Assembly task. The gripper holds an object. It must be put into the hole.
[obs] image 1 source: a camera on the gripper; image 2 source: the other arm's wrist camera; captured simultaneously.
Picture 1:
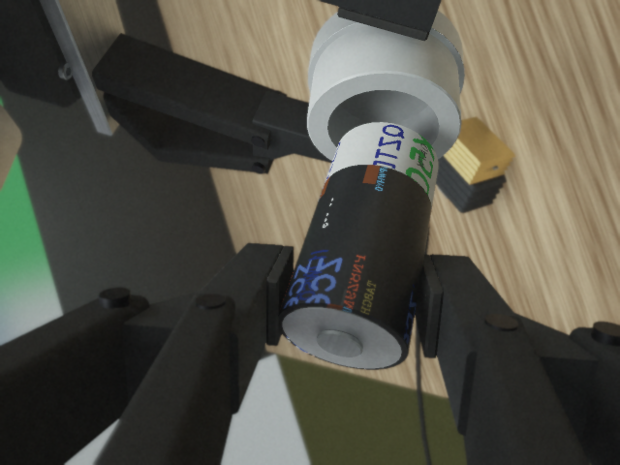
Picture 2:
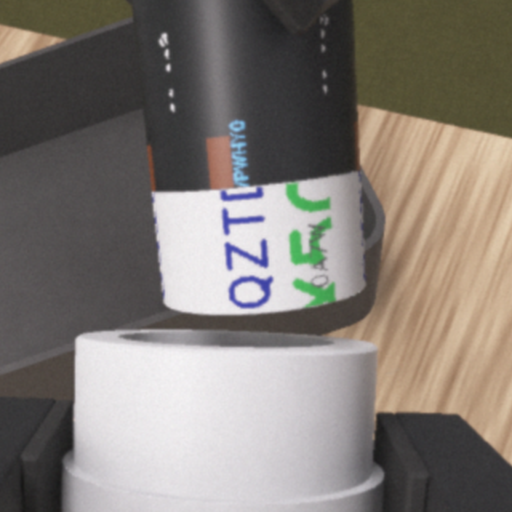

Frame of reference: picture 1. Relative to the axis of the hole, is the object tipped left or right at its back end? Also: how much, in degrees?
9° left

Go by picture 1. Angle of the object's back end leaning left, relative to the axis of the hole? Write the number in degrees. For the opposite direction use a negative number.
9

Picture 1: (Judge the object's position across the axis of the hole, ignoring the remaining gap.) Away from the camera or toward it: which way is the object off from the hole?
away

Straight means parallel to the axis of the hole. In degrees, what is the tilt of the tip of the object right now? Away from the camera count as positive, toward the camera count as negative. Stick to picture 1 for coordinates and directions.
+9°

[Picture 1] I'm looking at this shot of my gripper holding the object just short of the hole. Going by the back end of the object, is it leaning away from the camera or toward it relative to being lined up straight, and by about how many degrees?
Toward the camera, 9°

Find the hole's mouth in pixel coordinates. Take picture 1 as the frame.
[382, 130]

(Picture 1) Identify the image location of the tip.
[386, 162]

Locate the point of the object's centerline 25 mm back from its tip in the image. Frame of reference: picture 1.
[366, 239]

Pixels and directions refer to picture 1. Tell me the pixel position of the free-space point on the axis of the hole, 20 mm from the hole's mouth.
[379, 197]

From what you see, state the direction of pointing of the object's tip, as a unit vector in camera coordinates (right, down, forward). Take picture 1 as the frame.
[0.26, -0.76, 0.59]

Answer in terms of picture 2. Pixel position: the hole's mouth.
[224, 338]

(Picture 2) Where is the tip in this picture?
[263, 293]

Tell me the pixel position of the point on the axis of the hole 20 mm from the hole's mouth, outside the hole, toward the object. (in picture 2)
[229, 181]

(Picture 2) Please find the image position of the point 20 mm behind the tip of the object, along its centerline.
[250, 136]

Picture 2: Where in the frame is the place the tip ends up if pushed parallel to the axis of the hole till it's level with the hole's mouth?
[261, 338]

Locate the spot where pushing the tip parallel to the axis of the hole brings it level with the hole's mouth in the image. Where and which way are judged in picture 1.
[386, 144]
